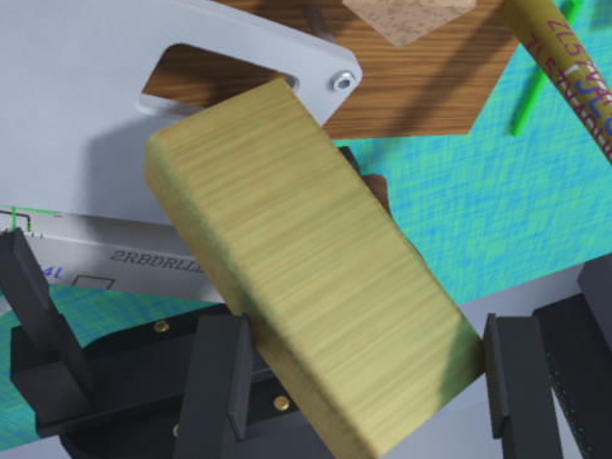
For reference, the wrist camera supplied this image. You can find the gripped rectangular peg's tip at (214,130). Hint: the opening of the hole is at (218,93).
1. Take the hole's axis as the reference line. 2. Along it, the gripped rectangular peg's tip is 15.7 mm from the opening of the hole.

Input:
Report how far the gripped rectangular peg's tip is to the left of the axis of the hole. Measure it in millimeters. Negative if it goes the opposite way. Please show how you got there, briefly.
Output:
Leading end at (214,130), hole at (218,93)
Gap along the axis ≈ 15.7 mm
Pushed straight in, it lands at (202,84)
Its miss has a component of 13.4 px to the left
Scale that way ≈ 4.1 px/mm
Offset = 13.4 / 4.1 = 3.3 mm
Final answer: 3.3
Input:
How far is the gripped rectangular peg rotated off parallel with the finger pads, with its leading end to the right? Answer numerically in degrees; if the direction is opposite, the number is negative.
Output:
-36
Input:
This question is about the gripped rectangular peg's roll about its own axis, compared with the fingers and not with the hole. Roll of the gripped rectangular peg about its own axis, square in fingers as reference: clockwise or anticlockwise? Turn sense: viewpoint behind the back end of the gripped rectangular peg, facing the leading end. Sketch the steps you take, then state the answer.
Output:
Across its leading end, its midline runs from (144,162) to (278,101)
Square in the fingers, that would run from (149,176) to (279,85)
So it's rolled about 23° clockwise
Final answer: Clockwise
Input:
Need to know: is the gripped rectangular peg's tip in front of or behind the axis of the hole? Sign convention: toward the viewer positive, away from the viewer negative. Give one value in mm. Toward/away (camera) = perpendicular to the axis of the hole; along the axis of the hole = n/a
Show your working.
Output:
Leading end at (214,130), hole at (218,93)
Gap along the axis ≈ 15.7 mm
Pushed straight in, it lands at (202,84)
Its miss has a component of 12.8 px toward the viewer
Scale that way ≈ 2.9 px/mm
Offset = 12.8 / 2.9 = 4.4 mm
Final answer: 4.4
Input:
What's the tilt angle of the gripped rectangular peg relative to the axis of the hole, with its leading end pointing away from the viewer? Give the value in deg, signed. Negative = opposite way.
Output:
-15
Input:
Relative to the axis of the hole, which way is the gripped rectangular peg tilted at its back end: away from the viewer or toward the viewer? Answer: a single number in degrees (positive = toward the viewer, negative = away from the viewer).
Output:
-15
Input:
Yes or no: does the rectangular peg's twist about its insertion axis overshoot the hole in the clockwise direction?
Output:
No
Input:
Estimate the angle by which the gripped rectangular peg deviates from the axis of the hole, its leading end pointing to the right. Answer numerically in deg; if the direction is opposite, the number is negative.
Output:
-19
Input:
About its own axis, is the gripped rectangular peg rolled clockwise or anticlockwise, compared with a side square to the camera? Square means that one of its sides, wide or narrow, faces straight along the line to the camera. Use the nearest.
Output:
Clockwise
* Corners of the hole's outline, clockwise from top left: (171,42), (301,81), (259,135), (134,108)
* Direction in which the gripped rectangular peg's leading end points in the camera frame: [-0.59, -0.80, 0.11]
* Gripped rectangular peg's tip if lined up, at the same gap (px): (231,138)
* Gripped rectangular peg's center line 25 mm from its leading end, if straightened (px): (236,217)
